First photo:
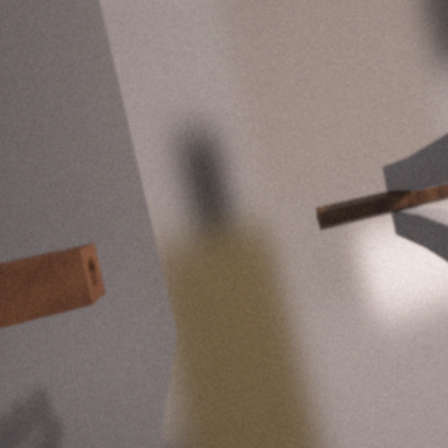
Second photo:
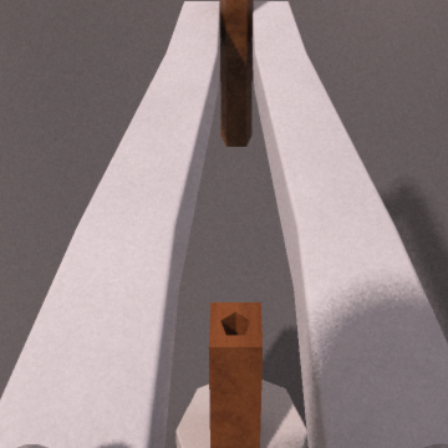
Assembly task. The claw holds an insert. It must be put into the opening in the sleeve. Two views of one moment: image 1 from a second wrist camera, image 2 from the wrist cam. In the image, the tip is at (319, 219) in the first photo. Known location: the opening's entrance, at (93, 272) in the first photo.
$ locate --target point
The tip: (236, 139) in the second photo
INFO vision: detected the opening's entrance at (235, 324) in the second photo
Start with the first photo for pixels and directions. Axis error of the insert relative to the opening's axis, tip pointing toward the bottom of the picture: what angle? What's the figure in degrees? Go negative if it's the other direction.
0.3
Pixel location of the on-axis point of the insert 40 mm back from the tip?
(423, 194)
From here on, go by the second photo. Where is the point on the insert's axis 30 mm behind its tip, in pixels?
(236, 38)
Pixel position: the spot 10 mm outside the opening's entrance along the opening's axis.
(235, 299)
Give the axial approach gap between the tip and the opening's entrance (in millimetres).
67.7 mm
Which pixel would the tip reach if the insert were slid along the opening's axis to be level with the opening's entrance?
(235, 323)
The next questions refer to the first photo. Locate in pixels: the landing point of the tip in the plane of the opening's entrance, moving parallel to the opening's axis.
(93, 271)
